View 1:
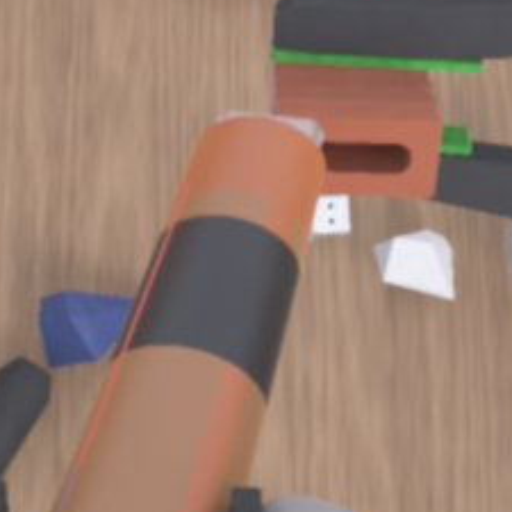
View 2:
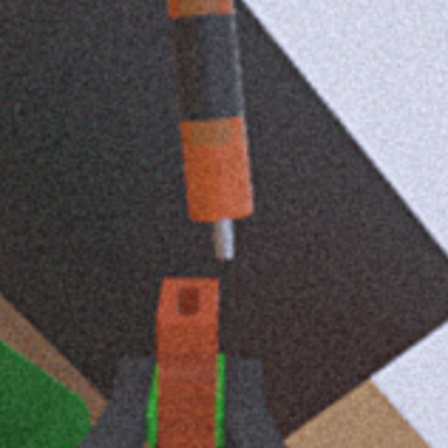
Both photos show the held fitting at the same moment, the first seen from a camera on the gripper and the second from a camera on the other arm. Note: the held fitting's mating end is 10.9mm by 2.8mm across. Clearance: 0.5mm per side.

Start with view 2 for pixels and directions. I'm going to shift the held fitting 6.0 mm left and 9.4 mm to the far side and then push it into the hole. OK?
Not yet. That move goes the wrong way. Tilt the held fitting's rear end 6° right and 10° to the near side, pivoting on its tip. Move the held fitting 6.0 mm left and 9.4 mm to the near side. Then guide it straight in.
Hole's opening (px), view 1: (356, 157)
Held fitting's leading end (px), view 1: (270, 126)
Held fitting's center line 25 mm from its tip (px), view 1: (222, 277)
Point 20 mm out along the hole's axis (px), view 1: (369, 257)
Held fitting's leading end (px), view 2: (225, 252)
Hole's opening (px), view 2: (188, 300)
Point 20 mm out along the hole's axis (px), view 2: (188, 183)
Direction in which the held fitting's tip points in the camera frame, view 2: [0.09, 0.99, 0.13]
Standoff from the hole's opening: 4.7 mm
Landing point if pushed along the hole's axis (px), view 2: (224, 277)
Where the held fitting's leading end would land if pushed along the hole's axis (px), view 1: (270, 106)
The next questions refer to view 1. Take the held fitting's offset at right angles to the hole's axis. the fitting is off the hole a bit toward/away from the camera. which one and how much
toward, 7.1 mm
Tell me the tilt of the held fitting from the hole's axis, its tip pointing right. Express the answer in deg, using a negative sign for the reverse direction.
11
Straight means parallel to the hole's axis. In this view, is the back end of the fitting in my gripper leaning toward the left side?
Yes
